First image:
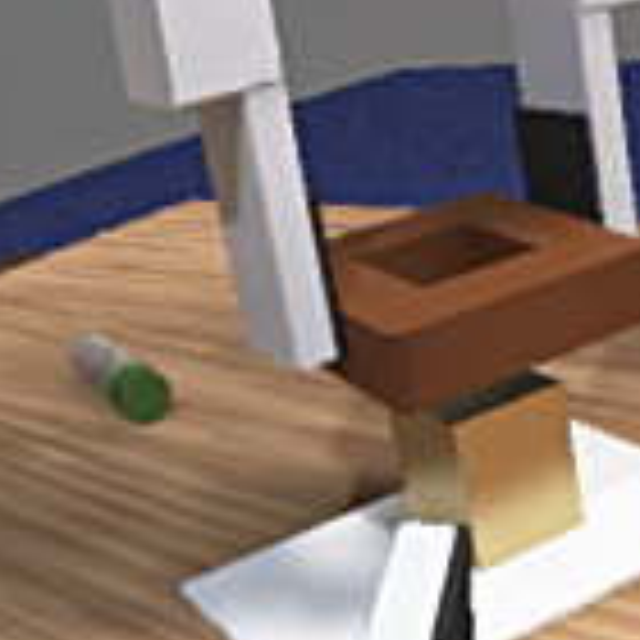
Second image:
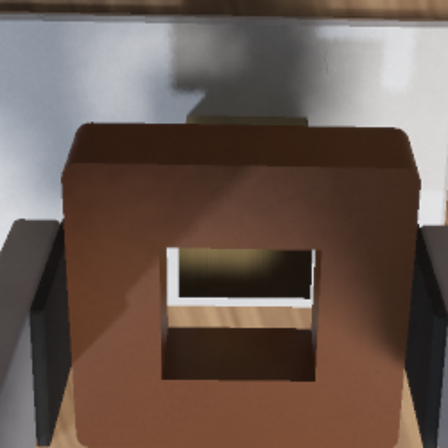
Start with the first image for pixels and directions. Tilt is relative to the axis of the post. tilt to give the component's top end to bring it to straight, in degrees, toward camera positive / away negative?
-4°
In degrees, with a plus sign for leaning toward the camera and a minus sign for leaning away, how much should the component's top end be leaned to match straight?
-4°
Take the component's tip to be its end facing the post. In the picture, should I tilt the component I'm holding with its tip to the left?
No
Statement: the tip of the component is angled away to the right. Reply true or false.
false
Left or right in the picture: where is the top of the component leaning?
Right
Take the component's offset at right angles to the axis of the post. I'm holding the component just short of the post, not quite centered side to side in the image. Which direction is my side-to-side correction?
Rightward.
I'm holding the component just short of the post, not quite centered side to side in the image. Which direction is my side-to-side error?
Leftward.
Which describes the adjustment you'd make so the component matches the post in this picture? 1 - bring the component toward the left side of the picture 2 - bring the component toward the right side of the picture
2
